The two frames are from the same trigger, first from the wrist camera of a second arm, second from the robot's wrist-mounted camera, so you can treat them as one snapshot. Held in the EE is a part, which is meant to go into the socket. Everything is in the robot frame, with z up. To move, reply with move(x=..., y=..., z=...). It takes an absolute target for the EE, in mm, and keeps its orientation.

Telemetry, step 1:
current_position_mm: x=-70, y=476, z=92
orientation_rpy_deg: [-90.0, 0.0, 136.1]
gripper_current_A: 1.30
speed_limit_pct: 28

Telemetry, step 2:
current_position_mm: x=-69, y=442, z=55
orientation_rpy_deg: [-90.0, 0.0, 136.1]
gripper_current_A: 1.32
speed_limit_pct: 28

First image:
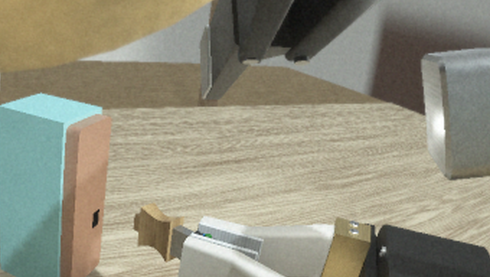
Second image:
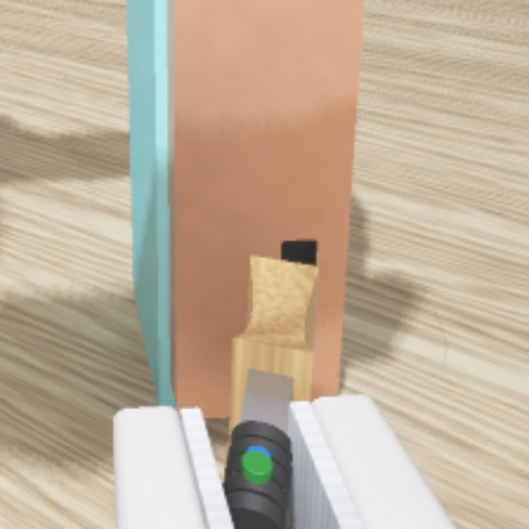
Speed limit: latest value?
28%
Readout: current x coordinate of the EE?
-69
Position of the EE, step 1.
x=-70, y=476, z=92
